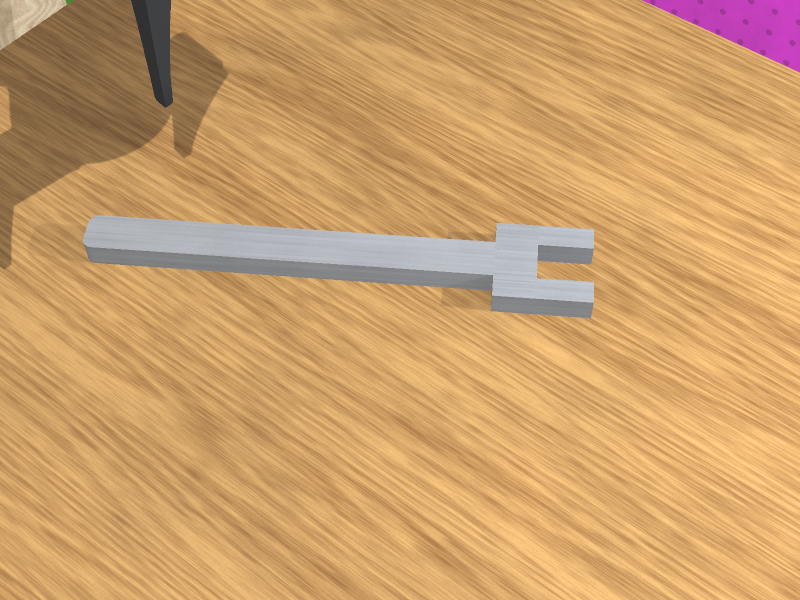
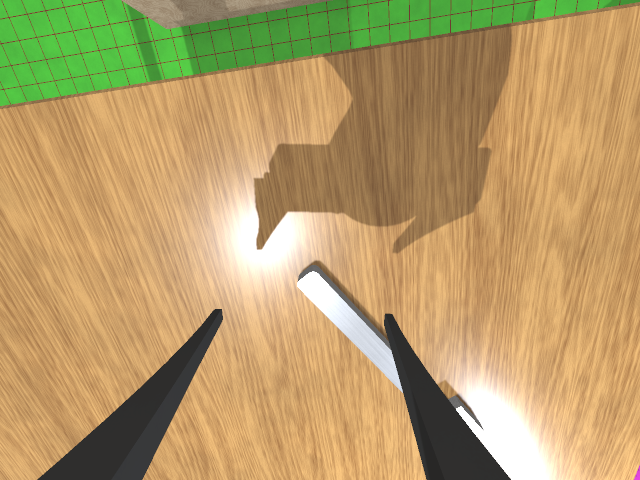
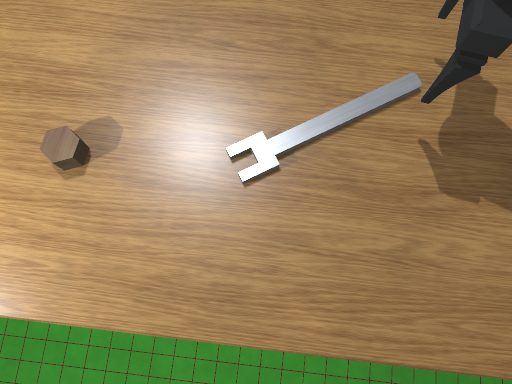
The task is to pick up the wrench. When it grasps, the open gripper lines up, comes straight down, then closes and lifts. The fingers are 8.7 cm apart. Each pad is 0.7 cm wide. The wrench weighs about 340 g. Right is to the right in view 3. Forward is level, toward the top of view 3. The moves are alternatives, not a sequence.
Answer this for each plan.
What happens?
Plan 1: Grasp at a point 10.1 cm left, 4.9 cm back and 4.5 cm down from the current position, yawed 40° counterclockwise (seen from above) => It's held firmly, and lifts cleanly.
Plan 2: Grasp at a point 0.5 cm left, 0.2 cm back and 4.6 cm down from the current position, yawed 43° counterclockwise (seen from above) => It swings in the fingers, since they grip too far from its center of mass.
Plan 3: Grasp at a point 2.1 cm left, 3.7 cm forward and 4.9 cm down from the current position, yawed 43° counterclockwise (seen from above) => A finger hits the wrench on the way in.
